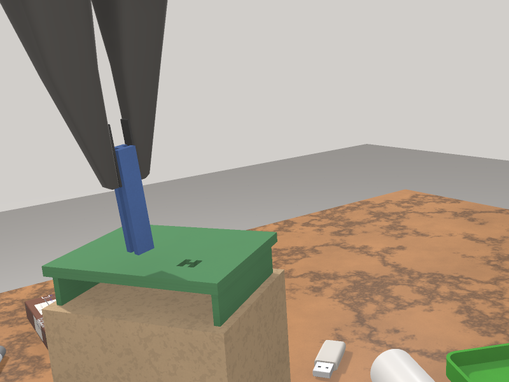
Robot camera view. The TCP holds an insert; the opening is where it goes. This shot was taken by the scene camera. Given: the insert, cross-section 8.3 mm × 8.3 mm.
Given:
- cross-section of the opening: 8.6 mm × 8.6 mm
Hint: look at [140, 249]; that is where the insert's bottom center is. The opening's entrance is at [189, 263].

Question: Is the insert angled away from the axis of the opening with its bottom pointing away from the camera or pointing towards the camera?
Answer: away
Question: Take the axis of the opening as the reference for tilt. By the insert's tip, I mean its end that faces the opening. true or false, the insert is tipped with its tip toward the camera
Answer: false
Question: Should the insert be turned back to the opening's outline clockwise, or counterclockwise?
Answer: counterclockwise
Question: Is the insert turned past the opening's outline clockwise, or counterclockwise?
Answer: clockwise
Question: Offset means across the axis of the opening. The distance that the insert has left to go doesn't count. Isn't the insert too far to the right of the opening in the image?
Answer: No
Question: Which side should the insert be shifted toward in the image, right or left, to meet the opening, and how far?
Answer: Right, 20 mm
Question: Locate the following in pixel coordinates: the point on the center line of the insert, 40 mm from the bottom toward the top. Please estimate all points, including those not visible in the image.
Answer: [122, 159]
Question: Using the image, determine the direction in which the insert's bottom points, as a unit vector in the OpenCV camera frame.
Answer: [0.12, 0.95, 0.30]
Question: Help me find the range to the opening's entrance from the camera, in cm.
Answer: 25.1 cm
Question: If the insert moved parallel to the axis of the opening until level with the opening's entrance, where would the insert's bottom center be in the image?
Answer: [143, 269]
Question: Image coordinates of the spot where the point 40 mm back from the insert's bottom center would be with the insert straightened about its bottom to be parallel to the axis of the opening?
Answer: [129, 156]
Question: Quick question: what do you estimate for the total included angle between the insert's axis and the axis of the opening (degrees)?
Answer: 5°
